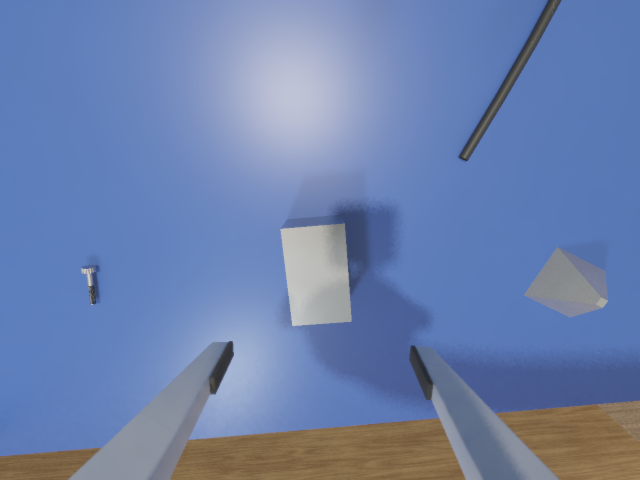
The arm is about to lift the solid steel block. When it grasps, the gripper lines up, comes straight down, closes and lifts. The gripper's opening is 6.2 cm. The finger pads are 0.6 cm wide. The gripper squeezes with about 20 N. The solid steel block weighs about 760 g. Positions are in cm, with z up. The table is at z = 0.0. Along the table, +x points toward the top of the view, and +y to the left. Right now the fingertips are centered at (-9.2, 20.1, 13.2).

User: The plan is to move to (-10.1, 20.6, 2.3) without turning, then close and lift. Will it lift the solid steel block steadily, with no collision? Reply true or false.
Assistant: true
